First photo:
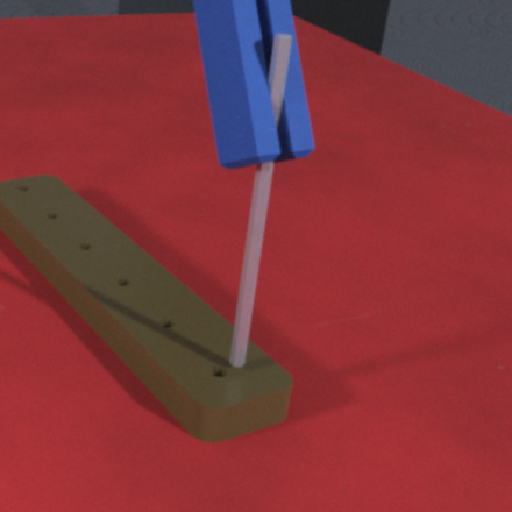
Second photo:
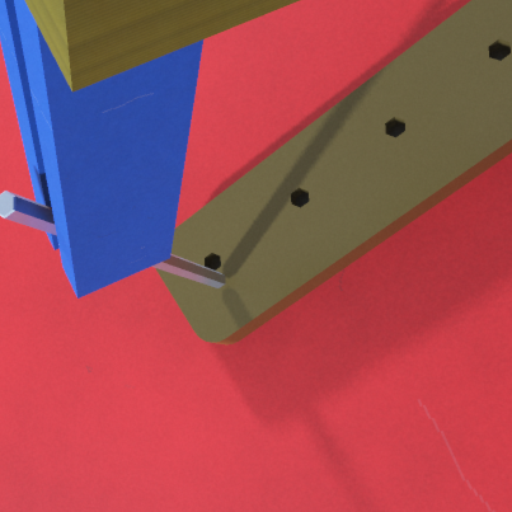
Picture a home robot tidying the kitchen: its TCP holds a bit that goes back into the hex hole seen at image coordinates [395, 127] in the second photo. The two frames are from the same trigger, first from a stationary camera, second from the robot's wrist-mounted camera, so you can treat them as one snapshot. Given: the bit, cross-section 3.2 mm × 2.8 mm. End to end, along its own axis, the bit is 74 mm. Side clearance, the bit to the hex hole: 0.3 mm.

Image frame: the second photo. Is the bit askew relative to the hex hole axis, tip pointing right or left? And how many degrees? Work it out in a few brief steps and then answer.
Tip at (218, 280)
50 mm back along its center line: (100, 238)
If it were straight, that would be at (100, 238)
The difference has a component of 0.0 px right
At about 6.43 px/mm, that's 0.0 / 6.43 = 0.0 mm
Its back end leans asin(0.0 / 50) = 0° that way
Answer: 0°

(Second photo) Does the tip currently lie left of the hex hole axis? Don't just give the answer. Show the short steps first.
Tip at (218, 280), hex hole at (395, 127)
Gap along the axis ≈ 1.4 mm
Pushed straight in, it lands at (221, 281)
Its miss has a component of 177.2 px left
Scale that way ≈ 5.34 px/mm
Offset = 177.2 / 5.34 = 33.2 mm
Answer: Yes

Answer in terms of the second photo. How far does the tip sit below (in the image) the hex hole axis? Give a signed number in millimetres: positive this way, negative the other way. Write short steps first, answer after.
Tip at (218, 280), hex hole at (395, 127)
Gap along the axis ≈ 1.4 mm
Pushed straight in, it lands at (221, 281)
Its miss has a component of 136.9 px down in the image
Scale that way ≈ 5.25 px/mm
Offset = 136.9 / 5.25 = 26.1 mm
Answer: 26.1
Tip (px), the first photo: (236, 363)
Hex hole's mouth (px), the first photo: (123, 282)
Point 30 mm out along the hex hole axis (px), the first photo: (131, 174)
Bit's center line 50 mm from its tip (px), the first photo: (266, 152)
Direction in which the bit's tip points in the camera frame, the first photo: [-0.04, 0.92, 0.39]
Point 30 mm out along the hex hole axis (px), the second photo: (367, 68)
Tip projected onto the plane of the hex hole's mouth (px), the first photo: (236, 369)
